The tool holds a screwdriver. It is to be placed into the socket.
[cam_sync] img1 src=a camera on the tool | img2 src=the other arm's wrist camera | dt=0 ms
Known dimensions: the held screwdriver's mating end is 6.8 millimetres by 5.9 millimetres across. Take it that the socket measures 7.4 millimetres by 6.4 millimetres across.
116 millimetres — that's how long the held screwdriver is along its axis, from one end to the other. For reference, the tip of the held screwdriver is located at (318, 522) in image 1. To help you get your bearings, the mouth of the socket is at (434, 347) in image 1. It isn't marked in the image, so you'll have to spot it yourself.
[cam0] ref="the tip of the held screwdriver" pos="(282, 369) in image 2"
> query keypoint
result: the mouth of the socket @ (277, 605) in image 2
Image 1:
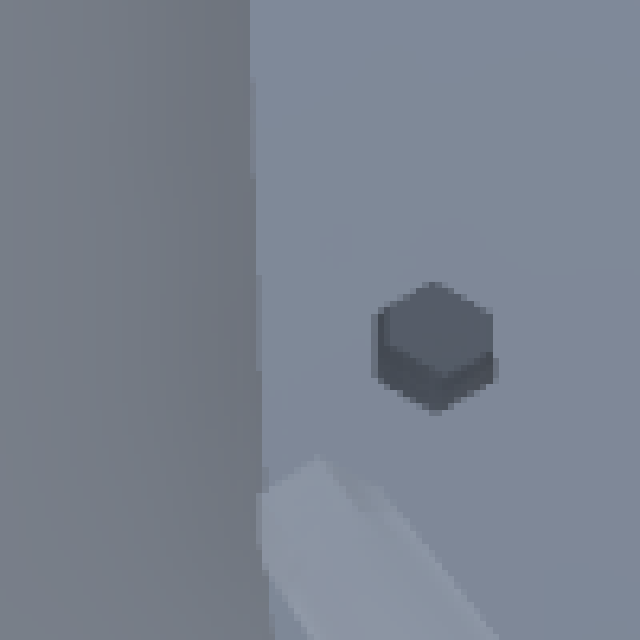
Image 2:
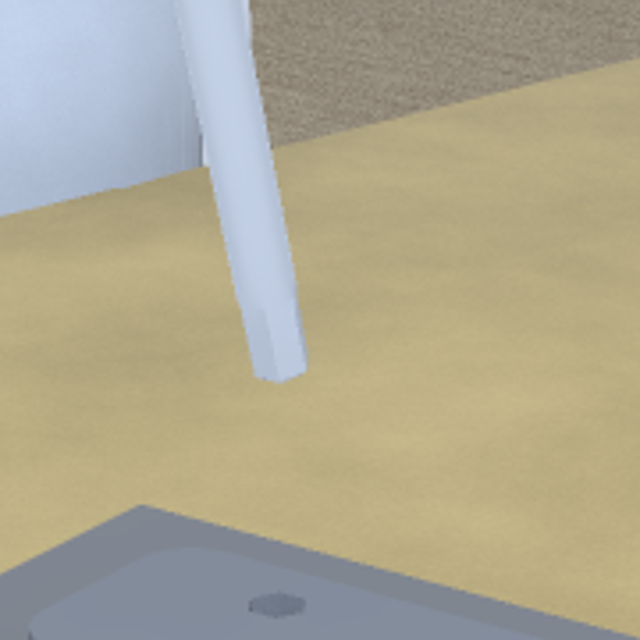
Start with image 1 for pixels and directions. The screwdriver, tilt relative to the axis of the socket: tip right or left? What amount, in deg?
16° left

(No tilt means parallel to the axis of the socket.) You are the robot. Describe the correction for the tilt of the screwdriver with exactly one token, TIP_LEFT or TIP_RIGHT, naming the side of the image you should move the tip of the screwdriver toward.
TIP_RIGHT

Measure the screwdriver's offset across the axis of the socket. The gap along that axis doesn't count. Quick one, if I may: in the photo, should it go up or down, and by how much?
Up, 1.8 mm

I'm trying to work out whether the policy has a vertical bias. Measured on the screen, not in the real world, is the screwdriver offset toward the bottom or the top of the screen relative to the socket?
Bottom

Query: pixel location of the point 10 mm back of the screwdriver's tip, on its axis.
(361, 581)

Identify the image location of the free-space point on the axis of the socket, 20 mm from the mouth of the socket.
(407, 445)

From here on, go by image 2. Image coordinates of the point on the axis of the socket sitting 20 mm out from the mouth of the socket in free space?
(276, 444)

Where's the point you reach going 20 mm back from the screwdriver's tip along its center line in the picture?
(251, 213)

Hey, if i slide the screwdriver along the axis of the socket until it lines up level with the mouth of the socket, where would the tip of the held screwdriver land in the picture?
(283, 590)

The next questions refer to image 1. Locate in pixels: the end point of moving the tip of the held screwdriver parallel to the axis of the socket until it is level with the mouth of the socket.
(365, 380)

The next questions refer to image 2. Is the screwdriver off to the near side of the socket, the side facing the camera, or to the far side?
far

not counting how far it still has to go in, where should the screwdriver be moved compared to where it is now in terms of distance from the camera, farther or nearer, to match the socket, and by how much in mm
nearer, 4.2 mm

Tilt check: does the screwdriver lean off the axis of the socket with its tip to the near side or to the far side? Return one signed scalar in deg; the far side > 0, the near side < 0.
13

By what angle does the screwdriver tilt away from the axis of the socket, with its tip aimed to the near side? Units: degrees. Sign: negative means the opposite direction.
-13
